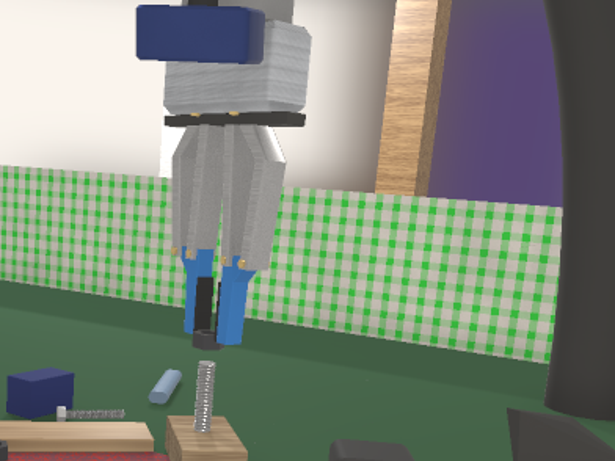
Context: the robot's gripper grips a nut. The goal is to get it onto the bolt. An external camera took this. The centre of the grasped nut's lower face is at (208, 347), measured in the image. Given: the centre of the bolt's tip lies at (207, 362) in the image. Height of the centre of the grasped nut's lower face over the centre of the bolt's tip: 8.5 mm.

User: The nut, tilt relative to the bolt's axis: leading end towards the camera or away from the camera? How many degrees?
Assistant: 0°
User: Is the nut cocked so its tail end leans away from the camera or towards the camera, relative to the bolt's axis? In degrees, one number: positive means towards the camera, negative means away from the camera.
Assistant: 0
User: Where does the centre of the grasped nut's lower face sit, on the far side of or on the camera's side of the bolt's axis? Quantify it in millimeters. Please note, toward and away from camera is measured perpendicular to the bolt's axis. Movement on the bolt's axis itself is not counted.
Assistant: Hard to tell from this view: somewhere between 5 mm to the camera's side and 13 mm to the far side. I'd look again from closer, or from another side.
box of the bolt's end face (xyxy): [198, 360, 215, 364]
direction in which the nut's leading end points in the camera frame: [-0.08, 0.98, 0.21]
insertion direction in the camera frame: [-0.08, 0.98, 0.21]
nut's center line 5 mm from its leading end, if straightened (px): (209, 338)
